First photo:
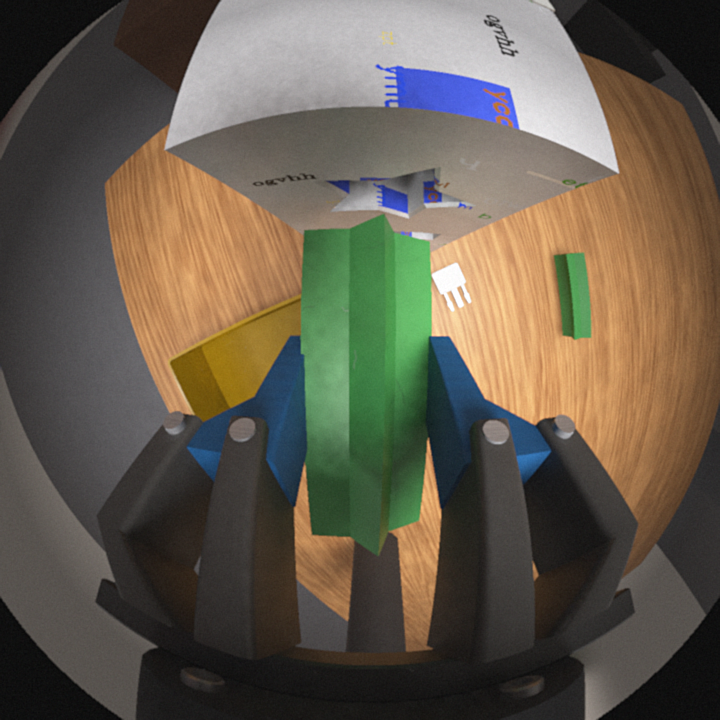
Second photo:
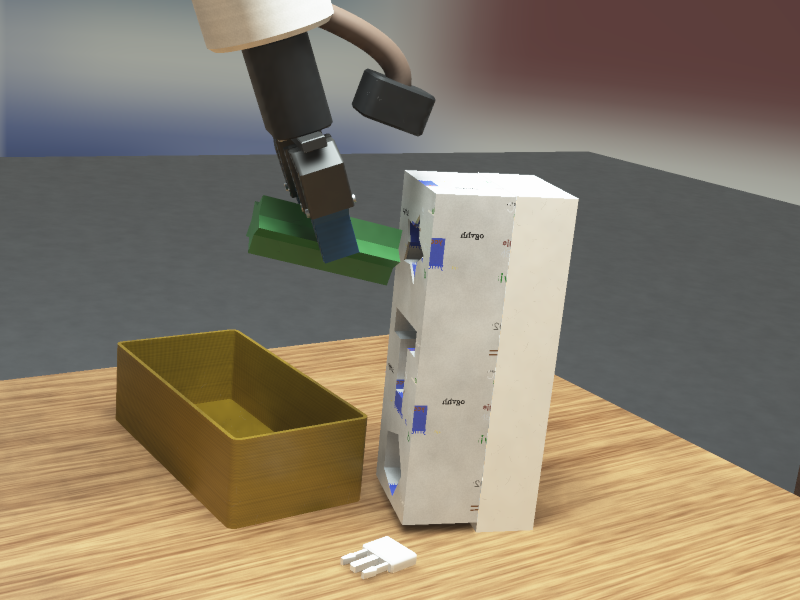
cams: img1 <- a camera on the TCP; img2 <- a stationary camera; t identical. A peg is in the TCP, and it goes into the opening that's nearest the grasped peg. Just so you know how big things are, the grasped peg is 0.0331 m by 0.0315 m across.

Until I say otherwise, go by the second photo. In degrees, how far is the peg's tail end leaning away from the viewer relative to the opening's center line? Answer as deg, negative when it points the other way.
-3.2
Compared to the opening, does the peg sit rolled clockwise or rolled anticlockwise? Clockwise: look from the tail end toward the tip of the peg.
anticlockwise
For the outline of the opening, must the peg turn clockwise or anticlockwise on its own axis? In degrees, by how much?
clockwise, 3.9 degrees
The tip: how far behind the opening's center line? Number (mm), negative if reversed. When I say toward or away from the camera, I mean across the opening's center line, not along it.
8.7
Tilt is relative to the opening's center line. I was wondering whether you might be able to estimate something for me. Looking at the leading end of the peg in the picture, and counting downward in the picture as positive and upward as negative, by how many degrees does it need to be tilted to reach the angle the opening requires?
-11.5°
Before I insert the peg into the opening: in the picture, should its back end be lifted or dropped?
Dropped
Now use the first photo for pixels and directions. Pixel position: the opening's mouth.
(393, 198)
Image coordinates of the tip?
(365, 241)
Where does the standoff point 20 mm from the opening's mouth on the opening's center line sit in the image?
(393, 275)
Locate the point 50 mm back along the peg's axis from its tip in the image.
(364, 425)
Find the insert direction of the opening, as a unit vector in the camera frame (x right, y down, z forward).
[0.00, -0.96, -0.28]
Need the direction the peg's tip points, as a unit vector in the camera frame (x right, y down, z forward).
[0.00, -1.00, -0.07]
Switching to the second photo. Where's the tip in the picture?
(392, 256)
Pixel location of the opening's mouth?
(413, 246)
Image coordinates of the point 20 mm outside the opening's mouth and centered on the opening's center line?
(379, 245)
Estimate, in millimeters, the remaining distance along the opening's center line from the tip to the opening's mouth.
10.1 mm
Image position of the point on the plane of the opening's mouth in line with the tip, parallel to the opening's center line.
(409, 256)
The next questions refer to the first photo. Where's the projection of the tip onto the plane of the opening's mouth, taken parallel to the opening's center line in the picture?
(365, 206)
